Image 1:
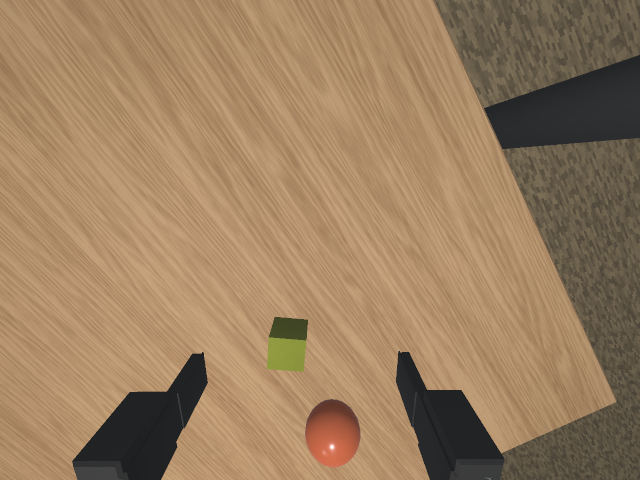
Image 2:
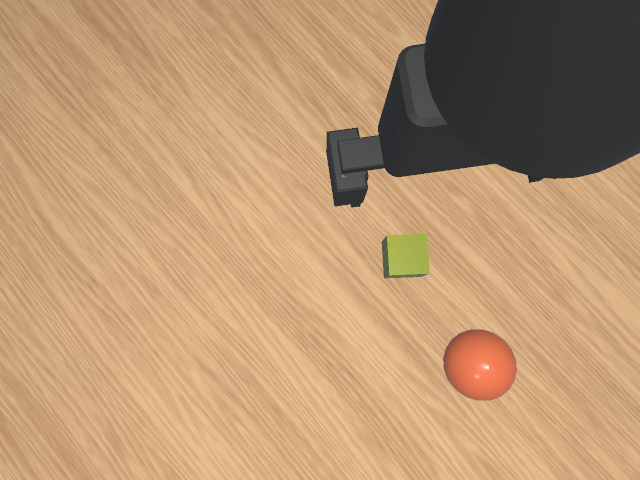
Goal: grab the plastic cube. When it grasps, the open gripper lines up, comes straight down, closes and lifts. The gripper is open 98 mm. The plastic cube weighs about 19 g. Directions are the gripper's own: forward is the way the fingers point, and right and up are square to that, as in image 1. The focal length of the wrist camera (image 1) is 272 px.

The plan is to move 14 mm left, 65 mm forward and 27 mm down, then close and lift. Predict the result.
It's held firmly, and lifts cleanly.

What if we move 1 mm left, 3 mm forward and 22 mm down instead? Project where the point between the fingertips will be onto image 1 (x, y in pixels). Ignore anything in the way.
(300, 397)

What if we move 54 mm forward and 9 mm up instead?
(306, 299)
